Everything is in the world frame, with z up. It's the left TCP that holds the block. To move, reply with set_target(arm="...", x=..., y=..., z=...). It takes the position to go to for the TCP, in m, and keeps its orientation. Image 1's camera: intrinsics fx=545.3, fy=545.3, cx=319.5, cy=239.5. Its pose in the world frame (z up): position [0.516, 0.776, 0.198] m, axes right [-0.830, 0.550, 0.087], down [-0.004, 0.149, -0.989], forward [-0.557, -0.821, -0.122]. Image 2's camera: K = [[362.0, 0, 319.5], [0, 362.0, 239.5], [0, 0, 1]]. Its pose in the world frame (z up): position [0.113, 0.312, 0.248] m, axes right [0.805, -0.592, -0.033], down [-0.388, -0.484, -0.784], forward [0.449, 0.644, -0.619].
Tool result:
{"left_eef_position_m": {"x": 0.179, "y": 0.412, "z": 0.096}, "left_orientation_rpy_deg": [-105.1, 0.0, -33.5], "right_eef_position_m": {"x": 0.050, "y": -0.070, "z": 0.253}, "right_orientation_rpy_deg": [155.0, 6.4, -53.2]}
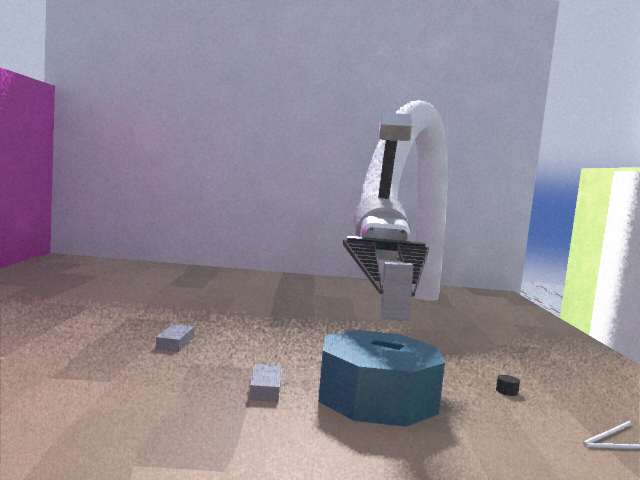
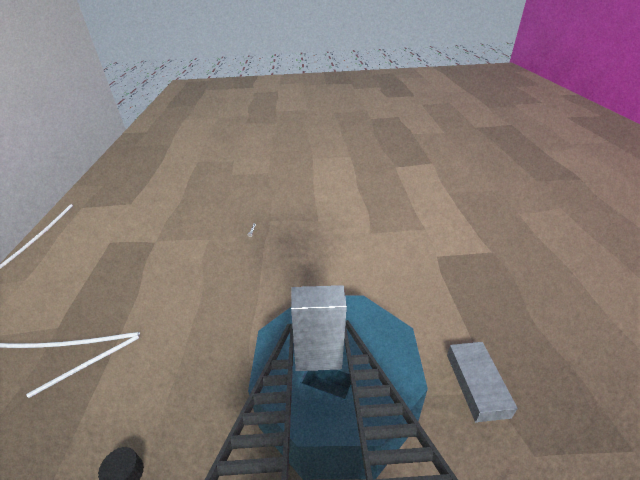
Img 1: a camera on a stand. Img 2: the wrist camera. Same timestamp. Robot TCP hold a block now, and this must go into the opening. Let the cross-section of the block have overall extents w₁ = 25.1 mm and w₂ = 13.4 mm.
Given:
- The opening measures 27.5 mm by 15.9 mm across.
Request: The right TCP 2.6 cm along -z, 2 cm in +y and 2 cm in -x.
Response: set_target(arm="right", x=0.030, y=-0.050, z=0.227)
